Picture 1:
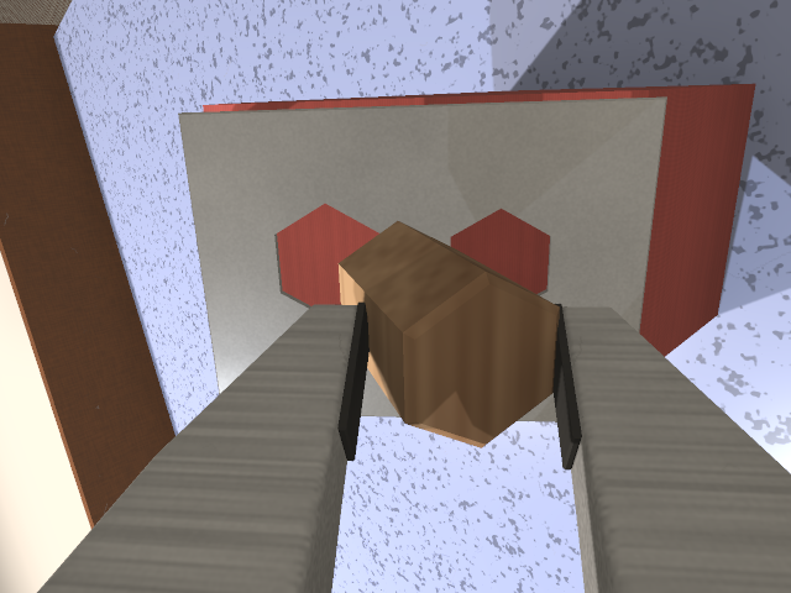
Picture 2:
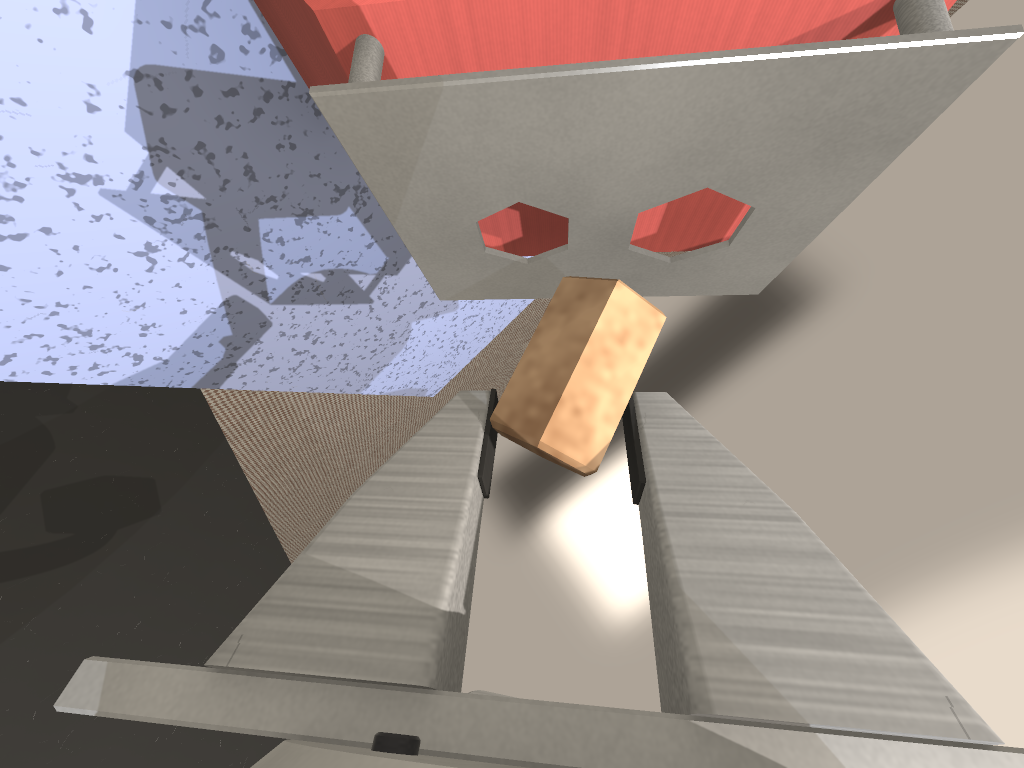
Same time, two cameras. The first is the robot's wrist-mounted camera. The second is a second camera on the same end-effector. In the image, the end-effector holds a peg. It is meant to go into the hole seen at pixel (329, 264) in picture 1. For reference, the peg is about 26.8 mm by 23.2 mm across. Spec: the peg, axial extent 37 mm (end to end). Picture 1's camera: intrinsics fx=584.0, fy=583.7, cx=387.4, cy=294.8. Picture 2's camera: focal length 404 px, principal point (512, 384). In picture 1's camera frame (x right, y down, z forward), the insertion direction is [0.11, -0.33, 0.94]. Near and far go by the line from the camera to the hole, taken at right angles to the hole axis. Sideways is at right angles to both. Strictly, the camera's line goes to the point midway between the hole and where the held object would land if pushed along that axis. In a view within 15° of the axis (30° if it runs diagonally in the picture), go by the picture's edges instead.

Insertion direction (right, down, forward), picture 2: [0.04, -0.97, 0.25]
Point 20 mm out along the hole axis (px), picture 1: (307, 293)
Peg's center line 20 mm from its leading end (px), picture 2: (574, 383)
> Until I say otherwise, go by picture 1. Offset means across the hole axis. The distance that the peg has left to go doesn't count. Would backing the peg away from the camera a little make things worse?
No
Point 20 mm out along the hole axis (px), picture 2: (693, 310)
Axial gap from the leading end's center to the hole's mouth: 18.3 mm
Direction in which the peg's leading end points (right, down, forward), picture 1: [-0.31, -0.31, 0.90]
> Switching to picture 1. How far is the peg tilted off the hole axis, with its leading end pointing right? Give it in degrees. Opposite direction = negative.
-22
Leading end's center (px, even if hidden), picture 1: (397, 288)
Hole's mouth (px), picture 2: (686, 230)
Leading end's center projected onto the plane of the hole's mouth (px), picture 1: (405, 261)
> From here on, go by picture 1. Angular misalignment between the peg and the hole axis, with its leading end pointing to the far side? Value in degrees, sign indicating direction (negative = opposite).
+13
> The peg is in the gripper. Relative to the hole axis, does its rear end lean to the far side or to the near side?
Near side
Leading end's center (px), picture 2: (611, 305)
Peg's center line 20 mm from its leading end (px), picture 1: (438, 324)
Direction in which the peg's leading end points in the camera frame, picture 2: [0.45, -0.88, 0.18]
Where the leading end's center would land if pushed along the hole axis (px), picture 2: (609, 235)
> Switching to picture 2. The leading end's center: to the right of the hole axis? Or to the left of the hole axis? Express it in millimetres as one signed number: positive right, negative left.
-17.0
